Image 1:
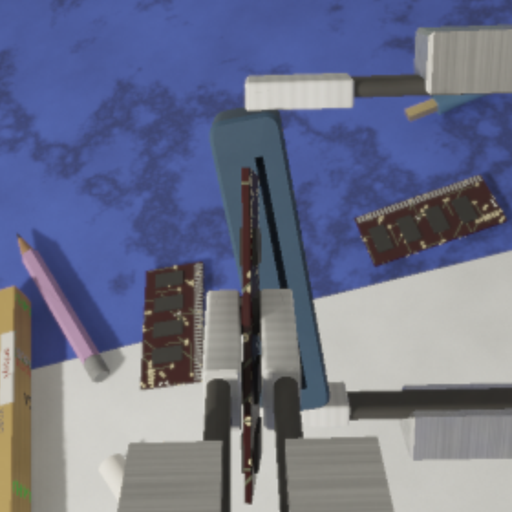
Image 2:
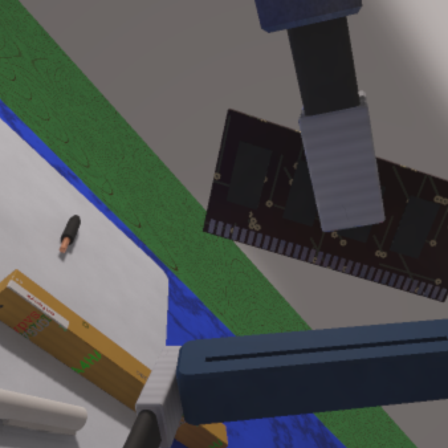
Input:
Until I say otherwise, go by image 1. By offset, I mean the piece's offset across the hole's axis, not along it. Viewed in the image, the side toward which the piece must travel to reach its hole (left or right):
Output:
Right

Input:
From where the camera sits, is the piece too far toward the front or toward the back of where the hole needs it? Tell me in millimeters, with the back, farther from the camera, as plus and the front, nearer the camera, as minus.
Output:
+0.8 mm

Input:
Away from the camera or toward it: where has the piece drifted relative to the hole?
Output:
Away from it

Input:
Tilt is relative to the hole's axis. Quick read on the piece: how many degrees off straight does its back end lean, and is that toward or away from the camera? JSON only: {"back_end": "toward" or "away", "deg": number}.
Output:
{"back_end": "toward", "deg": 18}

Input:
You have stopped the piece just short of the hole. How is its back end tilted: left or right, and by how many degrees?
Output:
Left, 2°

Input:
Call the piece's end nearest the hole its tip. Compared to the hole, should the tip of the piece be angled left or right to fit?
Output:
Left.

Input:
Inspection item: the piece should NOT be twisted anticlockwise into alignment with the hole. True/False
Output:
False

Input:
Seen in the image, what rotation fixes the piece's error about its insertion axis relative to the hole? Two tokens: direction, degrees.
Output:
anticlockwise 10
